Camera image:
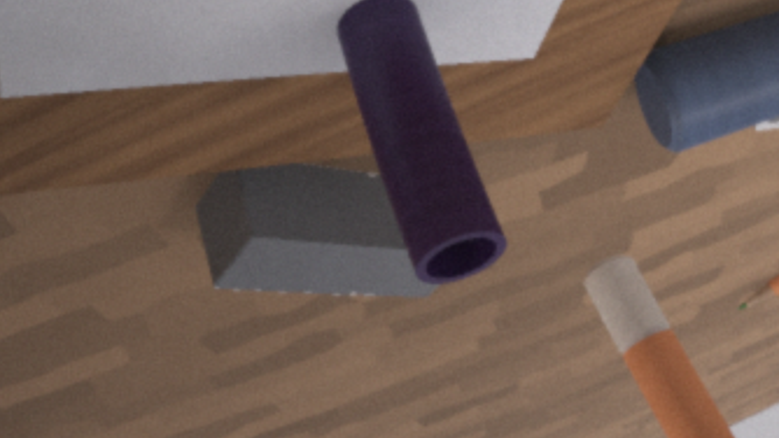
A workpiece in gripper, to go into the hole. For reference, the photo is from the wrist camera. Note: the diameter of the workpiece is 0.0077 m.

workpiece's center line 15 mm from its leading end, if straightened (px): (652, 360)
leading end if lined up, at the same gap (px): (494, 337)
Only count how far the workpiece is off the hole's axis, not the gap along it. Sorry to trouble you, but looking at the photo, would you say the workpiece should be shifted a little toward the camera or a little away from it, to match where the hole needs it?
away
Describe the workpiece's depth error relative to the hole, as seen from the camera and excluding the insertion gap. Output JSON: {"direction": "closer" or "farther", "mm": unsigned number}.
{"direction": "closer", "mm": 8.2}
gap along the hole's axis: 13.3 mm
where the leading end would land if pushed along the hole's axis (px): (568, 187)
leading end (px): (605, 265)
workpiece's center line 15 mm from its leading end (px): (656, 359)
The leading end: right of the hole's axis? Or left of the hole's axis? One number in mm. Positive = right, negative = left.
18.7
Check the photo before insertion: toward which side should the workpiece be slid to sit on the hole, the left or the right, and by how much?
The left, 18.7 mm
